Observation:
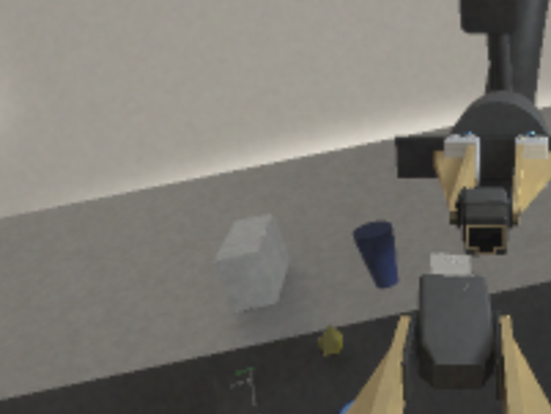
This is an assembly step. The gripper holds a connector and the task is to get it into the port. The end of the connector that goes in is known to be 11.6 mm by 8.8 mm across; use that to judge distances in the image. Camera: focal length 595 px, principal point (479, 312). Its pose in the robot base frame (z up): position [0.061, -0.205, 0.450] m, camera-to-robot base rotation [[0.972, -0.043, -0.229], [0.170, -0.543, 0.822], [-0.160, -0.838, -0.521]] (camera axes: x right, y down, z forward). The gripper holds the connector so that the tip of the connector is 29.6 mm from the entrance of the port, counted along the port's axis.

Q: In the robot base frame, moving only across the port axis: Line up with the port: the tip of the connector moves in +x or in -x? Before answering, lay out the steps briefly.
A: Move right ≈ 11.3 mm, along [0.96, 0.17, -0.20]
Move away from the camera ≈ 1.1 mm, along [-0.18, -0.14, -0.97]
x: 11.3 × 0.96 + 1.1 × -0.18 = 10.6 mm
Answer: +x
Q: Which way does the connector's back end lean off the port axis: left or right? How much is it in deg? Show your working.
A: Leading end at (449, 263)
30 mm back along its center line: (454, 325)
If it were straight, that would be at (444, 305)
The difference has a component of 10.4 px right
At about 3.89 px/mm, that's 10.4 / 3.89 = 2.7 mm
Its back end leans asin(2.7 / 30) = 5° that way, so its leading end points left
Answer: Right, 5°
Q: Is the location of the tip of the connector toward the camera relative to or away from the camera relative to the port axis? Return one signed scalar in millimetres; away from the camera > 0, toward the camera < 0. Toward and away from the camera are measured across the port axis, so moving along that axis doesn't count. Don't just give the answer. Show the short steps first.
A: Leading end at (449, 263), port at (485, 236)
Gap along the axis ≈ 29.6 mm
Pushed straight in, it lands at (453, 232)
Its miss has a component of 3.0 px toward the camera
Scale that way ≈ 2.78 px/mm
Offset = 3.0 / 2.78 = 1.1 mm
Answer: -1.1
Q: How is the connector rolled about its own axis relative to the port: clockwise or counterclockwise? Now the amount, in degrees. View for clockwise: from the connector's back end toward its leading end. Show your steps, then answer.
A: Across its leading end, its midline runs from (430, 262) to (468, 263)
Matched to the port, that would run from (430, 264) to (468, 262)
So it's rolled about 5° clockwise
Answer: Clockwise, 5°
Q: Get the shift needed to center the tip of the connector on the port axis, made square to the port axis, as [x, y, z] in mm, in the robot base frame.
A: [10.7, 1.7, -3.3]
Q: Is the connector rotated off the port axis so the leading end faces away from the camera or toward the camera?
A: Toward
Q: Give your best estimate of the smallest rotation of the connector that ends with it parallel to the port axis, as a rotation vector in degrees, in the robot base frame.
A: [-12, -3, -3]
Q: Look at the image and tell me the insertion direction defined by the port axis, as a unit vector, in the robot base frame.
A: [-0.19, 0.98, -0.11]
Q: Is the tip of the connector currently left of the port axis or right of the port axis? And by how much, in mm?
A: Left, 11.3 mm
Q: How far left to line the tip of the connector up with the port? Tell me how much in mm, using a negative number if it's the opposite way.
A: -11.3
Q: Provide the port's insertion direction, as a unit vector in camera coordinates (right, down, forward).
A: [0.00, -0.43, 0.90]
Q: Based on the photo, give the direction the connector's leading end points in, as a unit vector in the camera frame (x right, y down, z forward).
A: [-0.08, -0.61, 0.79]
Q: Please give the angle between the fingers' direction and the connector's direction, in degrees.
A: 11°
